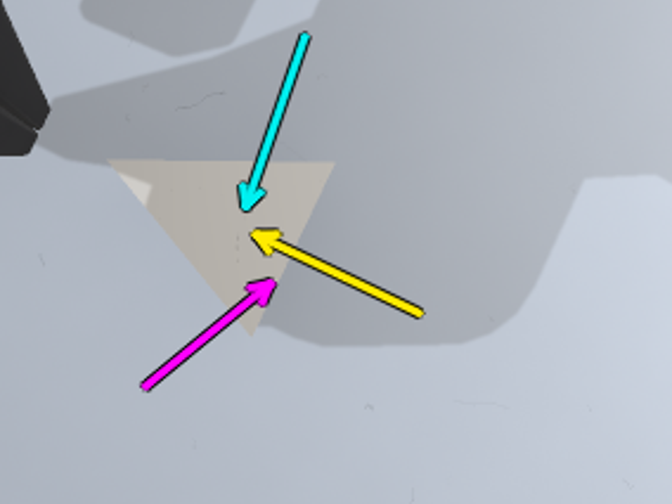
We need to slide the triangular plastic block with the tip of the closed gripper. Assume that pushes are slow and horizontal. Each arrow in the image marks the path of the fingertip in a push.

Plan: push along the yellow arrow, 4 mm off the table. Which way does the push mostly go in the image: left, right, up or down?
left

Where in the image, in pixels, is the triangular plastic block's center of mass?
(229, 222)

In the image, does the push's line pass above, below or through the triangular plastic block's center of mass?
Through it

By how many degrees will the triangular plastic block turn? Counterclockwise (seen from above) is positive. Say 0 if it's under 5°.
0
